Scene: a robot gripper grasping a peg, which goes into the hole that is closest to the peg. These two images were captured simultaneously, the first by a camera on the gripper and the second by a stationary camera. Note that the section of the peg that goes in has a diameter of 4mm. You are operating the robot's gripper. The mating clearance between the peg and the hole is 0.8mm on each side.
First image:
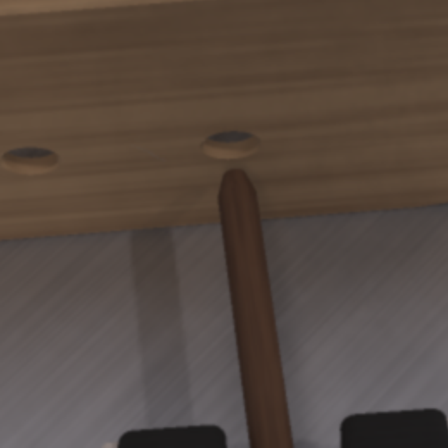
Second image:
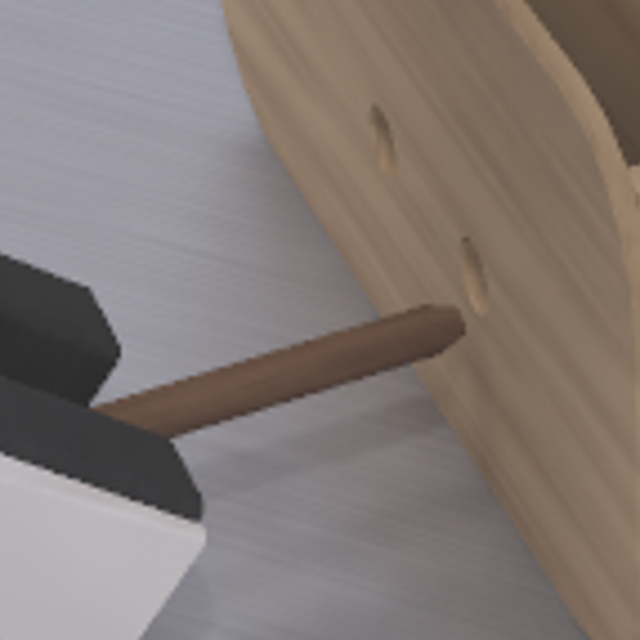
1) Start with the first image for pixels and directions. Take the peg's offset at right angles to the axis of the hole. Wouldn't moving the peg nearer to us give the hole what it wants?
Yes

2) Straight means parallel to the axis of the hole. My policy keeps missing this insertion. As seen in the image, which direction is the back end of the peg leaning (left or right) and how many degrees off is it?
Right, 4.6 degrees

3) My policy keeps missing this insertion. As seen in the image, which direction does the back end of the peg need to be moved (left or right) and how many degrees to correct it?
Left, 4.6 degrees

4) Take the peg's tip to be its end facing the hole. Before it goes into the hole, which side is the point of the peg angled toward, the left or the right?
It's angled toward the left.
